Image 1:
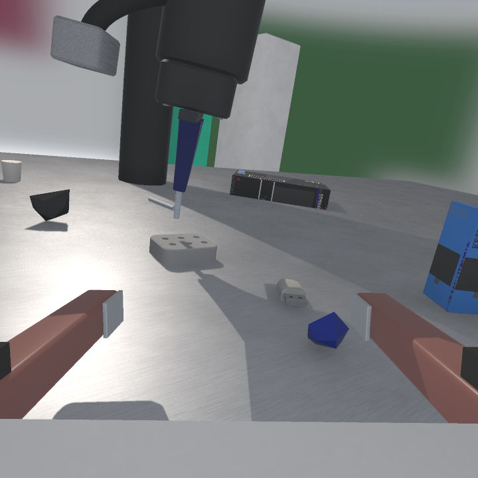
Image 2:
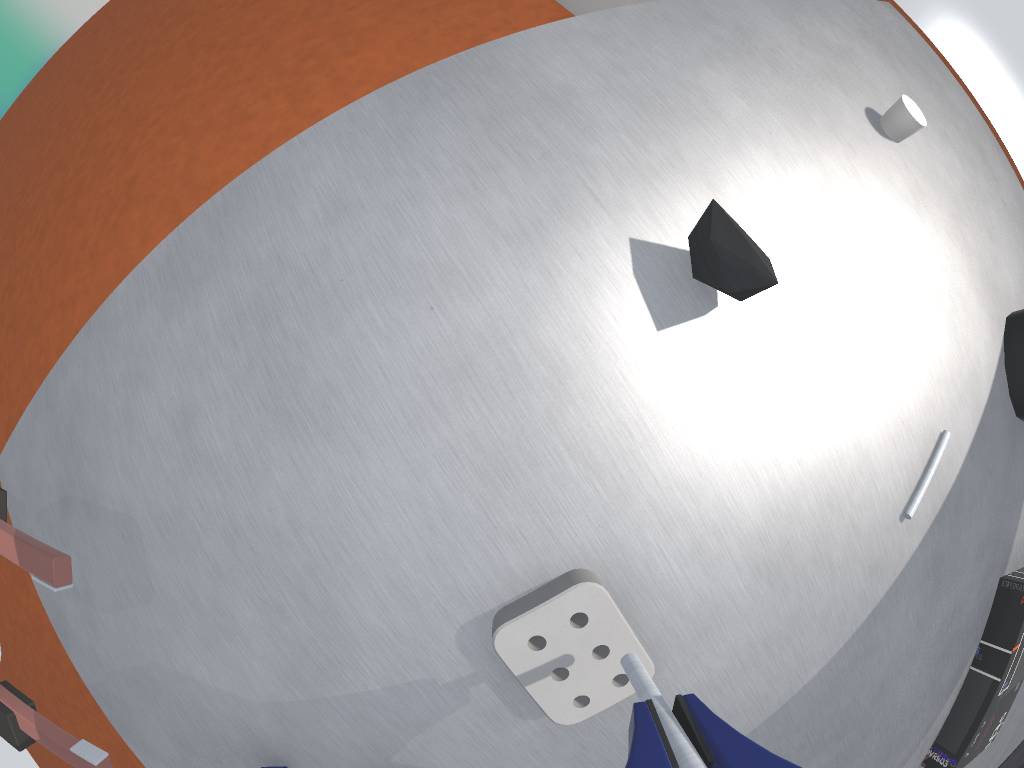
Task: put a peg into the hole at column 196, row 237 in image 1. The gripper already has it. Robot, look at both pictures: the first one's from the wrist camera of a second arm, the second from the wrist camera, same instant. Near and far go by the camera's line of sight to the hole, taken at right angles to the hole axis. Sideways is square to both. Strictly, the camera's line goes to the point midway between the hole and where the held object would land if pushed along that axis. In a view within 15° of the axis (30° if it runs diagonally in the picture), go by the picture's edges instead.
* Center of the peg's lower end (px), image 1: (176, 218)
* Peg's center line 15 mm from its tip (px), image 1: (178, 200)
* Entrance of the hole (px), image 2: (620, 680)
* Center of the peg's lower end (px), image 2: (629, 660)
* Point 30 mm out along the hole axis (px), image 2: (649, 738)
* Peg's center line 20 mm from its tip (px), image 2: (652, 701)
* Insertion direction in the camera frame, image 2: [-0.03, 0.10, 0.99]
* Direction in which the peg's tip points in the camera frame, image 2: [-0.03, 0.10, 0.99]
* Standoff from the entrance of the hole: 15.2 mm
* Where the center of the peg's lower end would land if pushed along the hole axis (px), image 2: (615, 635)
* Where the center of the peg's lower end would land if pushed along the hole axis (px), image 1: (174, 235)
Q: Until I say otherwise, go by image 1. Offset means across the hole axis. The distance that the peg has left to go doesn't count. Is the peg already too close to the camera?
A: Yes
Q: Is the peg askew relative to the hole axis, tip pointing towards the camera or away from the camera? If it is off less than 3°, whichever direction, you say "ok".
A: ok
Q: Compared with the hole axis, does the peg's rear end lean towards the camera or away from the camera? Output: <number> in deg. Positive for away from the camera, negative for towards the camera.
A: 0
